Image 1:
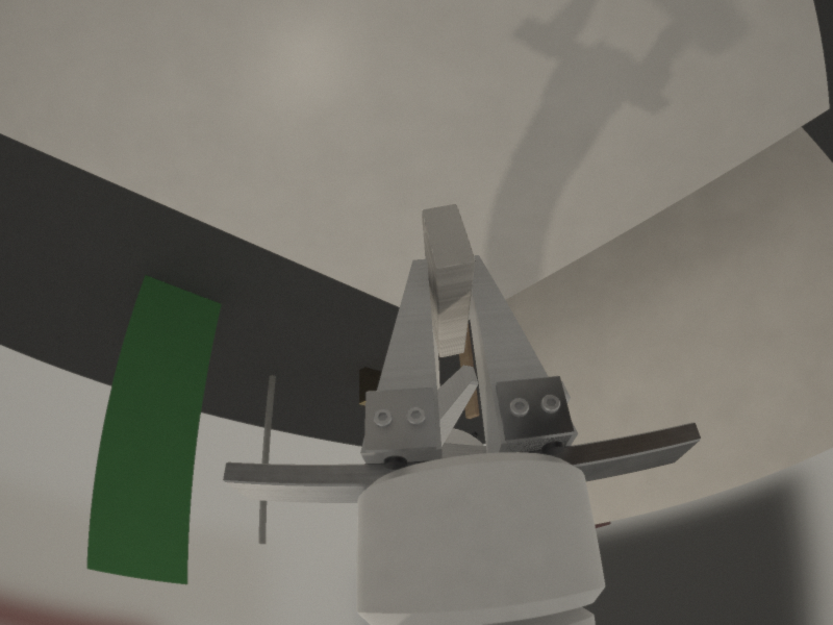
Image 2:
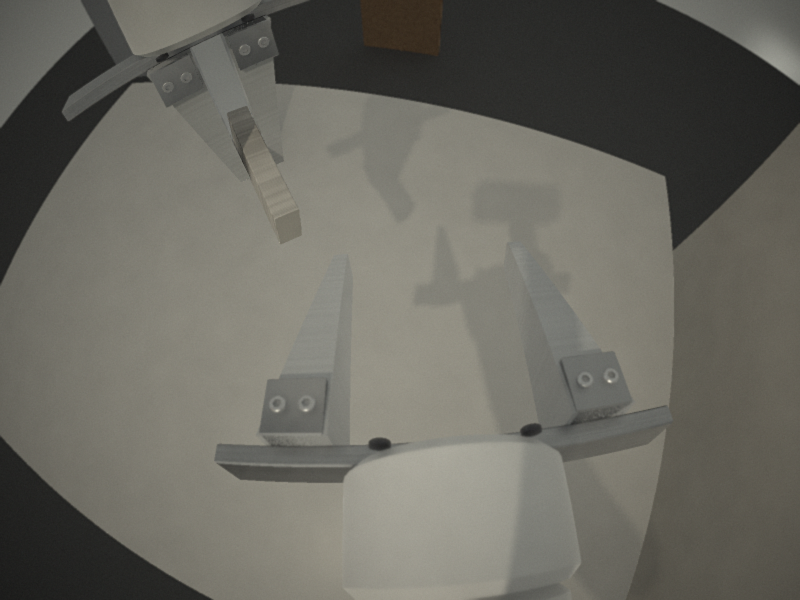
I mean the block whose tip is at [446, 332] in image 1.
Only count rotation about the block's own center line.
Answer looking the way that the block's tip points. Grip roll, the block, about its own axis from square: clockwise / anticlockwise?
Anticlockwise
